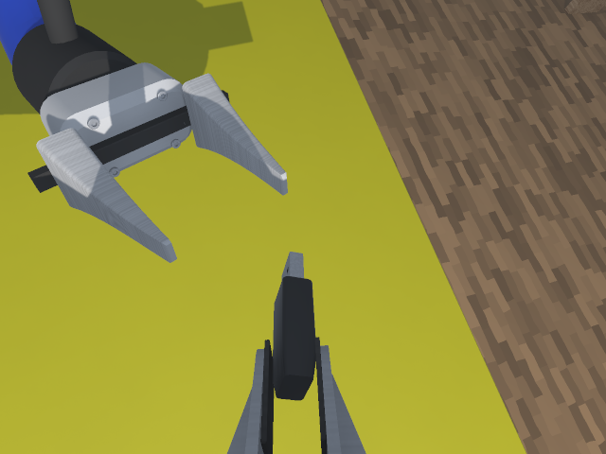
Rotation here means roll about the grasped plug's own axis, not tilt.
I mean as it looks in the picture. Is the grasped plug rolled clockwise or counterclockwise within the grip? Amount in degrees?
Clockwise, 18°
